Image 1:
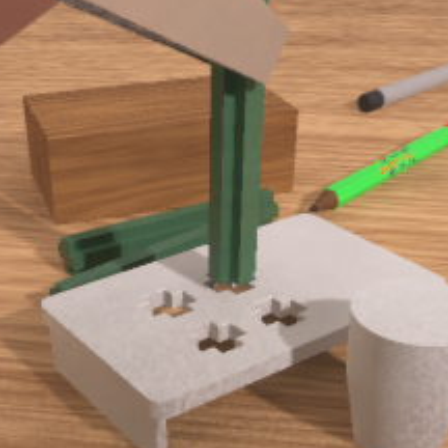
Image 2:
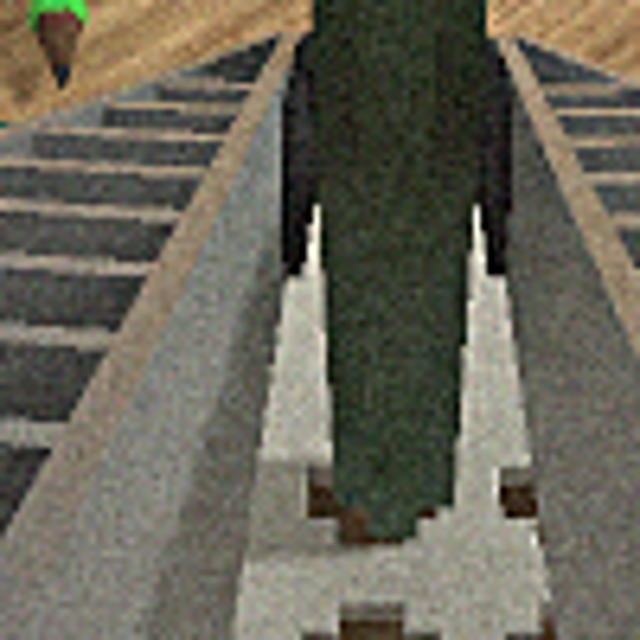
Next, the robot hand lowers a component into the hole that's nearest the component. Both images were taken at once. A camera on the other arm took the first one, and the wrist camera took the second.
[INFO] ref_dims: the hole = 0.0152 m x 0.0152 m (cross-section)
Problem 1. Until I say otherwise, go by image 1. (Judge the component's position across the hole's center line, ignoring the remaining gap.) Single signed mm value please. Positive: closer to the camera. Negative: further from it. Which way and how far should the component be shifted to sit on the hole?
-3.2
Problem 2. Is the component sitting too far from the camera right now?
No
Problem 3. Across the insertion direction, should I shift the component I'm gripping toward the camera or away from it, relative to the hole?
I should shift it away from the camera.
